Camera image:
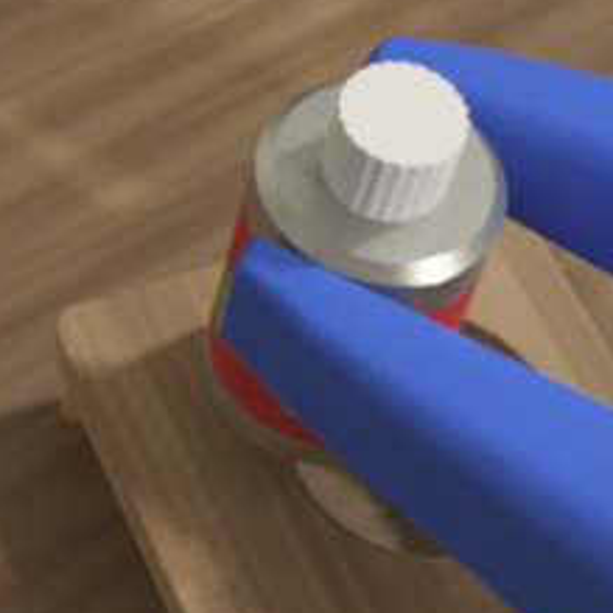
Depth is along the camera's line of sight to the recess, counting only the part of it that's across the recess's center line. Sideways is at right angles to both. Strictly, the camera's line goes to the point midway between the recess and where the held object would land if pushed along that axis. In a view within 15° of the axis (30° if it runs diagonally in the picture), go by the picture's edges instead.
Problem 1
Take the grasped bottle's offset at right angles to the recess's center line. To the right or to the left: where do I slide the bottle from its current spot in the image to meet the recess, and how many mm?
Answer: To the right, 17.0 mm
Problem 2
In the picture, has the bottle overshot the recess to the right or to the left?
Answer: It has overshot to the left.
